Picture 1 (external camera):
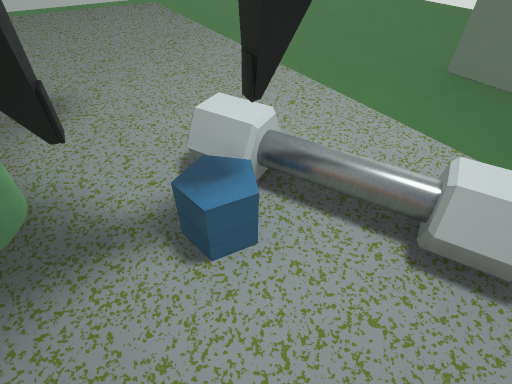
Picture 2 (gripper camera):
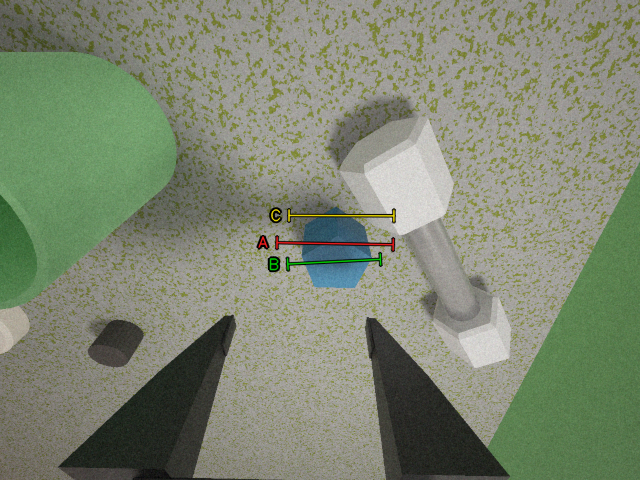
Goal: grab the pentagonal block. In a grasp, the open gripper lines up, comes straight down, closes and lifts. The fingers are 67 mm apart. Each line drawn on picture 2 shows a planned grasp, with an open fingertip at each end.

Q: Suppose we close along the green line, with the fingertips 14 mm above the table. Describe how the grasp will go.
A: It's held firmly, and lifts cleanly.
